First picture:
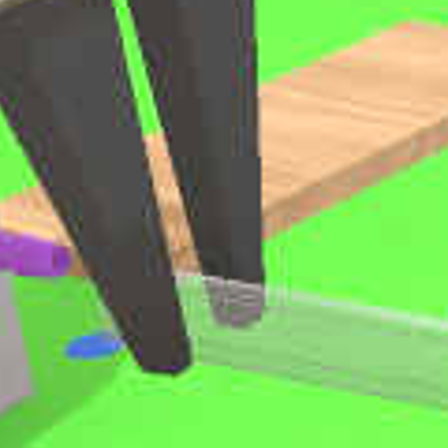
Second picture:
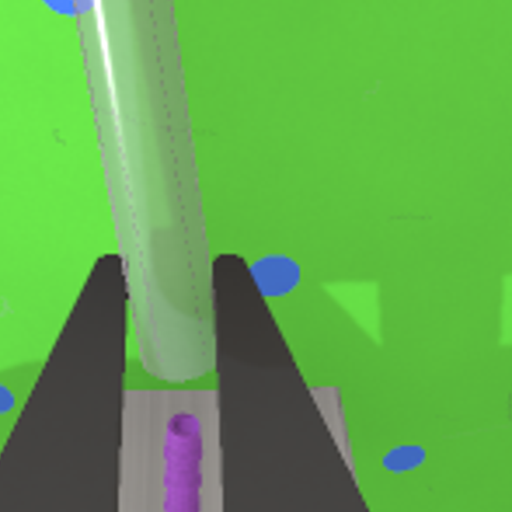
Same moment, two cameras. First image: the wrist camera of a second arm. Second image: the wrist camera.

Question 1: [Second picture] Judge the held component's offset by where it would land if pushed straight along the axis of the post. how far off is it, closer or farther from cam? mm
farther, 3.5 mm
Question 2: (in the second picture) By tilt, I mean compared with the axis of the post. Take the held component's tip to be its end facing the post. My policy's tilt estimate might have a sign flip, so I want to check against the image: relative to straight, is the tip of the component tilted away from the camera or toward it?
The tip is tilted toward the camera.
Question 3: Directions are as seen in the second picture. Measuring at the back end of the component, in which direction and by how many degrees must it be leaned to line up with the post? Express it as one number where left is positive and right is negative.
-8.0°
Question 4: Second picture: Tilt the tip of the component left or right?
Left
